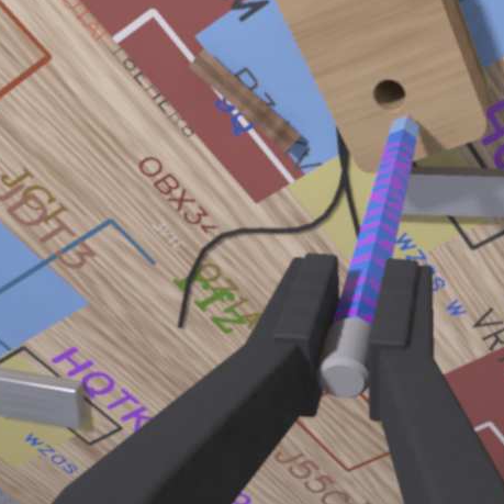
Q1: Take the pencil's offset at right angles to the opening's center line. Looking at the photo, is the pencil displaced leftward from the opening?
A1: No
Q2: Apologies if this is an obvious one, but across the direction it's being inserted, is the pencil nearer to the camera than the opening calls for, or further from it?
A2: further
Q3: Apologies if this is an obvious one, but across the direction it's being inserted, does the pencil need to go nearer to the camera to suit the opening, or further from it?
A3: nearer
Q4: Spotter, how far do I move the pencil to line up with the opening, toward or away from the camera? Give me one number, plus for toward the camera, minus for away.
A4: +3.1 mm
